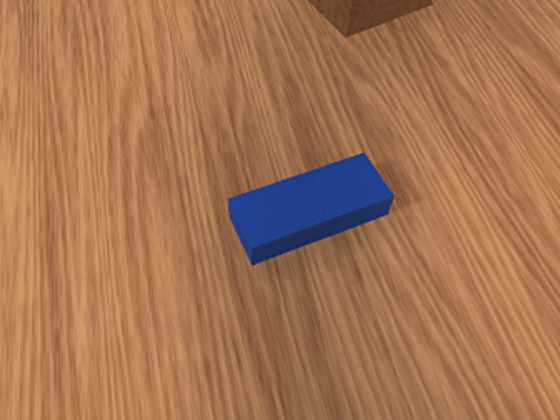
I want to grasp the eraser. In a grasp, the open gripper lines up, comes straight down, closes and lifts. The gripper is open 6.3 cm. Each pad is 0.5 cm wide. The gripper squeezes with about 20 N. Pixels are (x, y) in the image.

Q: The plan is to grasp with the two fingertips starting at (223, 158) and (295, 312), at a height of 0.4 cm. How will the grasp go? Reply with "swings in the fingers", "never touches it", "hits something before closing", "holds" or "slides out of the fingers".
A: holds
